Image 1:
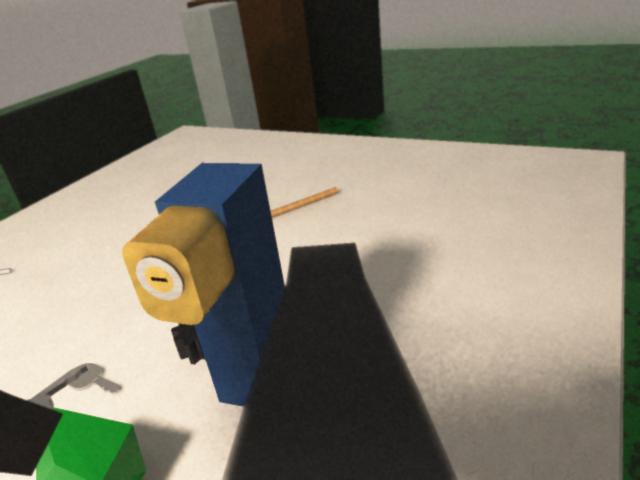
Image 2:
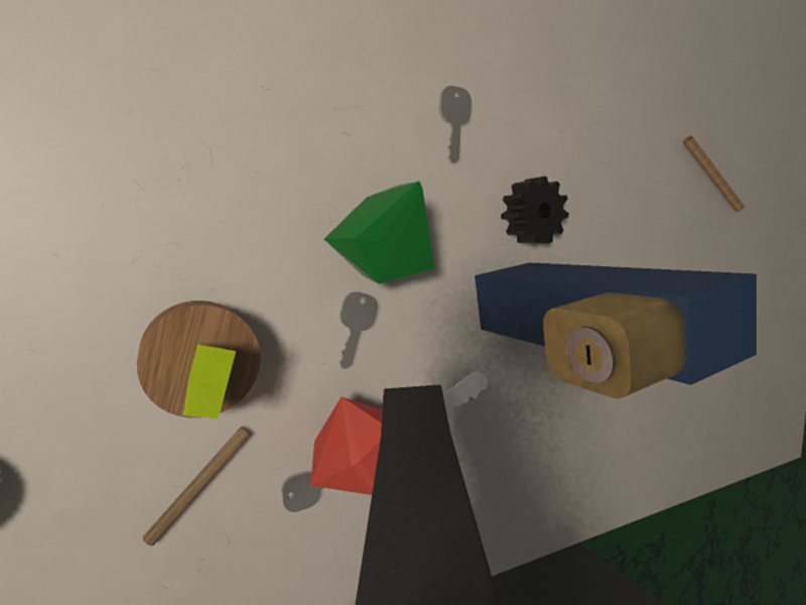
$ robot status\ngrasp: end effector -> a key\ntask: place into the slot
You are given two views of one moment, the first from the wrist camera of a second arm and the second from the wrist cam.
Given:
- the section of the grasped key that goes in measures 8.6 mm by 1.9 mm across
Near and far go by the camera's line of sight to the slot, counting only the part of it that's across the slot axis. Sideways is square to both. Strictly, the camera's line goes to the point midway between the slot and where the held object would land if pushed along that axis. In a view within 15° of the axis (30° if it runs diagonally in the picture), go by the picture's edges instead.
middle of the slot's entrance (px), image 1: x=159, y=279
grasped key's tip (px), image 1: x=85, y=365
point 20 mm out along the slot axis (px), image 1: x=132, y=307
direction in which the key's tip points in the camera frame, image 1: [0.23, -0.26, 0.94]
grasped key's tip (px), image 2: x=485, y=378
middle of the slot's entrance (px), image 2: x=588, y=355
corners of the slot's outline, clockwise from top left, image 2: x=585, y=344, x=589, y=345, x=591, y=365, x=587, y=364
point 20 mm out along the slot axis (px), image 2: x=553, y=368
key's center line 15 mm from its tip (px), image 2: x=461, y=395
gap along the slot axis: 49.2 mm
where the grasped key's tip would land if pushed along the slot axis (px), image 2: x=577, y=345
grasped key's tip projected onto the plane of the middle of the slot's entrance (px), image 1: x=157, y=288
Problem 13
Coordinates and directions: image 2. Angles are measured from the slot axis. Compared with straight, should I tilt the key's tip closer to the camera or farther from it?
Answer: Closer to the camera.
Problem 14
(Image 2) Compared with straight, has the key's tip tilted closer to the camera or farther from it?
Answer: Farther from the camera.
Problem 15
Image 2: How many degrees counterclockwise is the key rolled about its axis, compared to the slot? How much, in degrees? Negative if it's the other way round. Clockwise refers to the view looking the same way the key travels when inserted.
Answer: 18
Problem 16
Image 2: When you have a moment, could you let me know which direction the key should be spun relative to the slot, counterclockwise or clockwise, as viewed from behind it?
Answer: Clockwise
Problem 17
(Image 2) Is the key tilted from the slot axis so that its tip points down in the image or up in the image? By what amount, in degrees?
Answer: 12 deg up
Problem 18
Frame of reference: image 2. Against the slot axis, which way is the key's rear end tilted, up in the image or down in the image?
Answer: down
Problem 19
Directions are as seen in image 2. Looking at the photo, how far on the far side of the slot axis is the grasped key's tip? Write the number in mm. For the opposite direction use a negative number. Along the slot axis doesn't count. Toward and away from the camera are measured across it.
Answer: 3.7
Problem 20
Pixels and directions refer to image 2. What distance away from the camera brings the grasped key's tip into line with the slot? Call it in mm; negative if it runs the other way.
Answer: -3.7
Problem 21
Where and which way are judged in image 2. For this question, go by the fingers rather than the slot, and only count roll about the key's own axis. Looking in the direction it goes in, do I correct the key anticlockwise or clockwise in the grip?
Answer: clockwise
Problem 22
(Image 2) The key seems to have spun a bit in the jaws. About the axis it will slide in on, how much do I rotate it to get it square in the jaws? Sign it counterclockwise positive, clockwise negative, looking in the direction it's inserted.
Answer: -28°
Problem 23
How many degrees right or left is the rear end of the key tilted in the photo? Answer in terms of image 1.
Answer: 9° left.
